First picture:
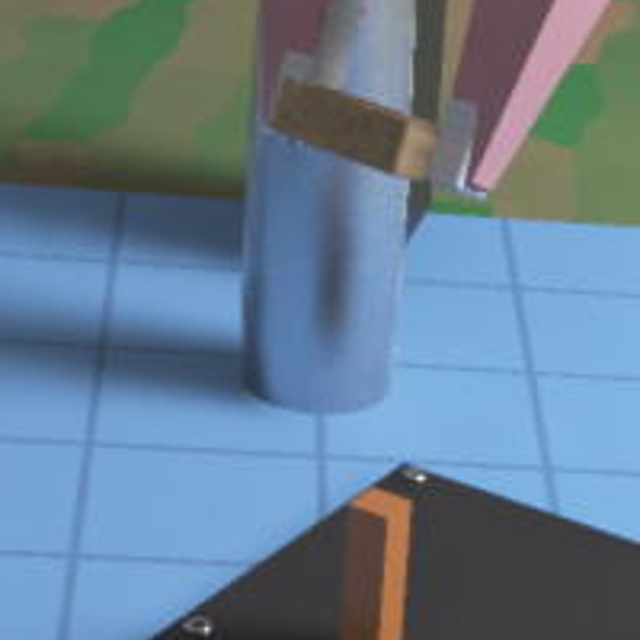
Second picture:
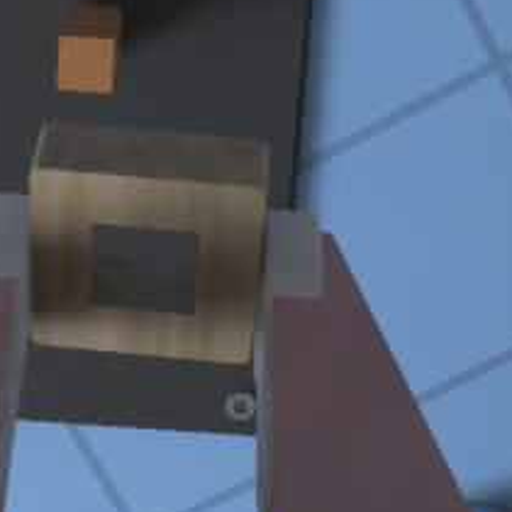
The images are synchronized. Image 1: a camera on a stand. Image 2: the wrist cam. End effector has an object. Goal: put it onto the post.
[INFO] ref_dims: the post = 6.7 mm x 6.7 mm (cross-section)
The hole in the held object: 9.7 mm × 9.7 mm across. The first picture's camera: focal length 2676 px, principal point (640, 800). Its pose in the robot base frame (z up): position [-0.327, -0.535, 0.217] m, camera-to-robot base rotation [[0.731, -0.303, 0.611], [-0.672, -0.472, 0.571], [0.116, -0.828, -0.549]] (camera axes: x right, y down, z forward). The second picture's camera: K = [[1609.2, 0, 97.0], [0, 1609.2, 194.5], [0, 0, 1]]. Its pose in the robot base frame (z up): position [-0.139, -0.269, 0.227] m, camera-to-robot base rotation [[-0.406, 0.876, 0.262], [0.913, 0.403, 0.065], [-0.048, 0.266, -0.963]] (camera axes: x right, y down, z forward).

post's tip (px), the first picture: (380, 502)
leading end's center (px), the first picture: (363, 160)
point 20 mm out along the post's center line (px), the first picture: (388, 378)
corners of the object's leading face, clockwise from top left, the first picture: (265, 128), (335, 145), (458, 190), (393, 176)
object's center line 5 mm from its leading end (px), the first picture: (374, 125)
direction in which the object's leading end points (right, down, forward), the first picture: [-0.32, 0.92, 0.24]
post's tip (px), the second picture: (85, 64)
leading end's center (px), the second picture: (151, 218)
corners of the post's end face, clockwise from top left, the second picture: (59, 36), (114, 39), (111, 93), (57, 89)
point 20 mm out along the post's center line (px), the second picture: (75, 98)
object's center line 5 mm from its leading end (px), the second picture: (146, 252)
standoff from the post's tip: 48.7 mm
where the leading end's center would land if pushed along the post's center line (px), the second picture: (157, 108)
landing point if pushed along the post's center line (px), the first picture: (344, 472)

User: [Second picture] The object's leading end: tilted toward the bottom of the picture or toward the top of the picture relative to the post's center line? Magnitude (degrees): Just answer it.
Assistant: 21 degrees up

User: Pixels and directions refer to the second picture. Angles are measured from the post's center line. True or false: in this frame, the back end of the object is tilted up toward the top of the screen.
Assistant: False

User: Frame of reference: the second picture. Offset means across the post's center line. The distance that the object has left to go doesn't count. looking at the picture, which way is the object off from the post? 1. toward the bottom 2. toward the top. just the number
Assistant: 1

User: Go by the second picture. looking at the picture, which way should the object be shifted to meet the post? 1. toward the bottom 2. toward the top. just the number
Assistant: 2

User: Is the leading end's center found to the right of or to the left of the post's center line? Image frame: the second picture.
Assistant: right

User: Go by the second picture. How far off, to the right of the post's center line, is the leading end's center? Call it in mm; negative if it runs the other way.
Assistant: 8.9

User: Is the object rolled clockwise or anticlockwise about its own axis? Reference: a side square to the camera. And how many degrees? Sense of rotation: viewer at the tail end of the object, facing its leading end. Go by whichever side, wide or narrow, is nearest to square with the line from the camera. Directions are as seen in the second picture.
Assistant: 5 degrees anticlockwise

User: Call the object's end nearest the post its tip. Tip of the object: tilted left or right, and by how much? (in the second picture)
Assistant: Right by 4°

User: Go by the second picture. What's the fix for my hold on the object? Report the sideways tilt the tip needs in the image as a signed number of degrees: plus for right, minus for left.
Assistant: -4°

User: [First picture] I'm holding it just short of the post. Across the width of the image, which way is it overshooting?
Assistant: To the left.
